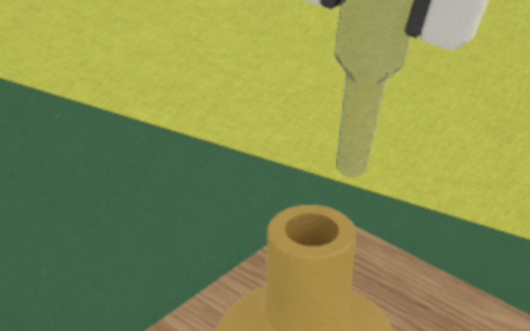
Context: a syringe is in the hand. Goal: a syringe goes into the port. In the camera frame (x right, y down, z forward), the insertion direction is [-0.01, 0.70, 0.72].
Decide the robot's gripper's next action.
Swing the syringe's tail end 3° left and 10° away from the camera, pivoting on its bottom. Move the syringe 0.5 cm left and 0.7 cm away from the camera. Then push it straight in.
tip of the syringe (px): (350,166)
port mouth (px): (311,229)
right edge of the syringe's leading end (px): (365,168)
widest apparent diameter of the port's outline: 54 px
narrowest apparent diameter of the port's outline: 33 px
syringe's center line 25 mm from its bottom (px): (374,24)
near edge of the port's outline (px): (310,246)
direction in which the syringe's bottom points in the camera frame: [-0.05, 0.56, 0.83]
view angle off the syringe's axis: 47°
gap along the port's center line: 1.7 cm
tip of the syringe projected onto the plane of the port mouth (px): (342,258)
